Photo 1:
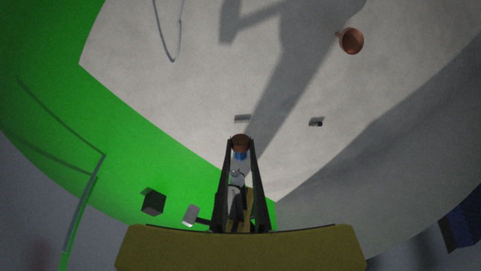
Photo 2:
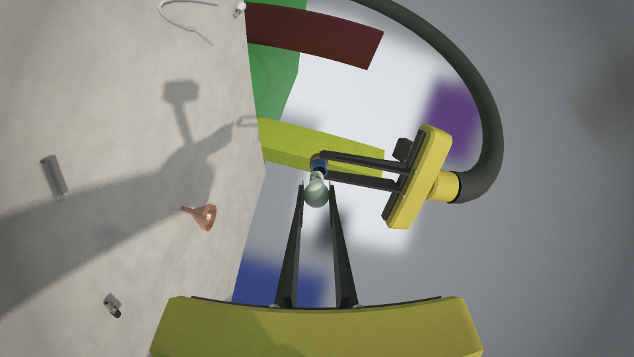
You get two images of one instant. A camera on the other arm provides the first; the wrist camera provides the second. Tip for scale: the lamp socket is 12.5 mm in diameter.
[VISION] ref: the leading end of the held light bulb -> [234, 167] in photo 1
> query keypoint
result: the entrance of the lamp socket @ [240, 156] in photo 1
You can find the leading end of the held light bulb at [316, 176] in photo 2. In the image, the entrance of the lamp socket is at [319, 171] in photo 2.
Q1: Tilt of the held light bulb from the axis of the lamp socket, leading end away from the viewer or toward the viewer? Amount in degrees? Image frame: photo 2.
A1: 6° toward

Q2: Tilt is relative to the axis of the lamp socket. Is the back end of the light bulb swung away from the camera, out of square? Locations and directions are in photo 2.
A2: Yes
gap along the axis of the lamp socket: 24.0 mm
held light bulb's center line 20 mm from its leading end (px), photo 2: [316, 190]
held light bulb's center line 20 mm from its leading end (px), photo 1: [236, 178]
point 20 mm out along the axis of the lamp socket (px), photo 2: [319, 182]
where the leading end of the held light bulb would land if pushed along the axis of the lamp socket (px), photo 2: [316, 163]
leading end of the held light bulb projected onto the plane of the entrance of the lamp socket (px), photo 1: [233, 153]

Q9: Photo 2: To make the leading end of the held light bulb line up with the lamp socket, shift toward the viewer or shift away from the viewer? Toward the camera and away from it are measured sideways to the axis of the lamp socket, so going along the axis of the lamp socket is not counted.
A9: away

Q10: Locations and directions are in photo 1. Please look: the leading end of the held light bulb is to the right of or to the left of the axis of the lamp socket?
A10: left

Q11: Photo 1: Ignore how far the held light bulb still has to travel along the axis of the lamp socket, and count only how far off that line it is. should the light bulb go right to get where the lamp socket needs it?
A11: yes
